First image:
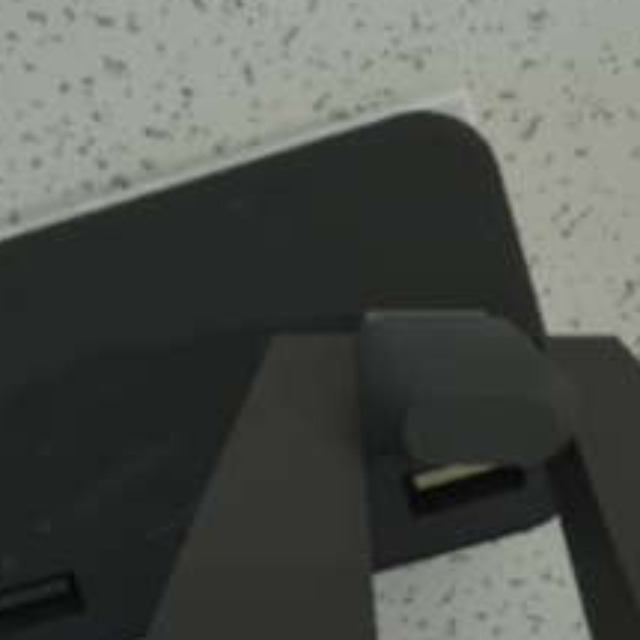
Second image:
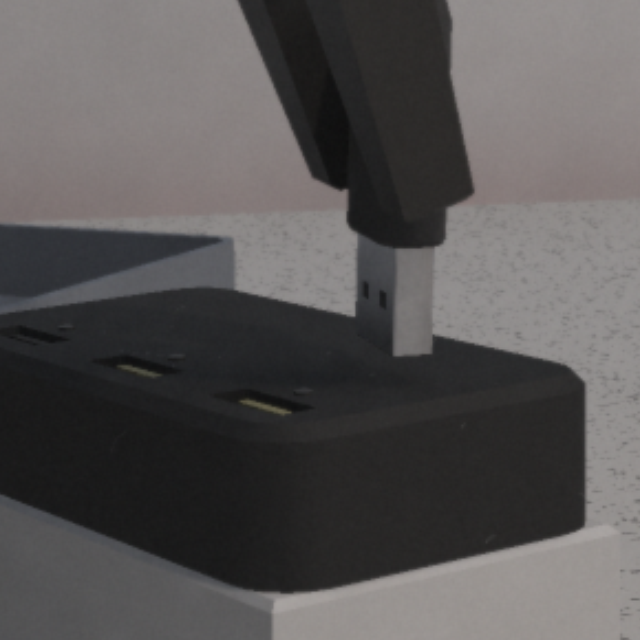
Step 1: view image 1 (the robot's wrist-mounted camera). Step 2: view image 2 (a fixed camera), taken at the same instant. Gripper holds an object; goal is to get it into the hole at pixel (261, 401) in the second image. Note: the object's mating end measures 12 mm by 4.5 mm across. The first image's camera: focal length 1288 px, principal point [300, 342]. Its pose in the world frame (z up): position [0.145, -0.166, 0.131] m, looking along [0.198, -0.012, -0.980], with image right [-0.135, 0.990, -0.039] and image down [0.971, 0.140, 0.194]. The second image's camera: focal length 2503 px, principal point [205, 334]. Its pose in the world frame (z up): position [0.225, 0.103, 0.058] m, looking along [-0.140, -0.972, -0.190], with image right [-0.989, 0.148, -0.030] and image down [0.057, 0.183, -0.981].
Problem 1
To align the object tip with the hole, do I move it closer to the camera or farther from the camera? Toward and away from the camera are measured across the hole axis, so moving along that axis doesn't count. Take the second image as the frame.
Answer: Closer
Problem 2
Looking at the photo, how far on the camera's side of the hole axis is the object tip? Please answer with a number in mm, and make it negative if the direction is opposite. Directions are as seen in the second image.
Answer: -10
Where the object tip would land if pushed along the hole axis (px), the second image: [393, 379]
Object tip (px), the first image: [424, 333]
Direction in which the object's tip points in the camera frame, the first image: [0.00, -0.17, 0.99]
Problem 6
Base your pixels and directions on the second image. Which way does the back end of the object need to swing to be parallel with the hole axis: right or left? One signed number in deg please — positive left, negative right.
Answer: +2
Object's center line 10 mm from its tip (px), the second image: [394, 254]
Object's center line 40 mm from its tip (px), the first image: [479, 426]
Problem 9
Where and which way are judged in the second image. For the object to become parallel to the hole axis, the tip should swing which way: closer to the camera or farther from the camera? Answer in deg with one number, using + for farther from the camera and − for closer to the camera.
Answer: -2
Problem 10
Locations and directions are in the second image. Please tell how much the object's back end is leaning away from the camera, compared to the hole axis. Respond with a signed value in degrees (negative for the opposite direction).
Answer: -2
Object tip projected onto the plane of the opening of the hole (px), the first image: [421, 326]
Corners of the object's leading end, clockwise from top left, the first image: [364, 311], [484, 311], [483, 355], [363, 355]
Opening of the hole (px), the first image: [463, 480]
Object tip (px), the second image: [392, 345]
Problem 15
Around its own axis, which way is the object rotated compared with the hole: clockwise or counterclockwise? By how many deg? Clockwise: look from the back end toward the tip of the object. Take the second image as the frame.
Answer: Clockwise, 17°
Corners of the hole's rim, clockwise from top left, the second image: [206, 395], [247, 388], [317, 408], [276, 415]
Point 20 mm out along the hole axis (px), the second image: [256, 212]
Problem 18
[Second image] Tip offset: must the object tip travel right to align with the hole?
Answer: No
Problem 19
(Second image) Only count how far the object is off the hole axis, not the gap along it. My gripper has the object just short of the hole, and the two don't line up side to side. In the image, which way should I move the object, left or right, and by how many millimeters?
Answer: Left, 14 mm
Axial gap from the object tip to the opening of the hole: 4 mm
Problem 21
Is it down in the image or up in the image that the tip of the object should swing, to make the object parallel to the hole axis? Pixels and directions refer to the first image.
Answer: Up
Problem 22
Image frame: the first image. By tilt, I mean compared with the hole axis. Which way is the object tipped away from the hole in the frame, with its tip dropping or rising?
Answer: dropping
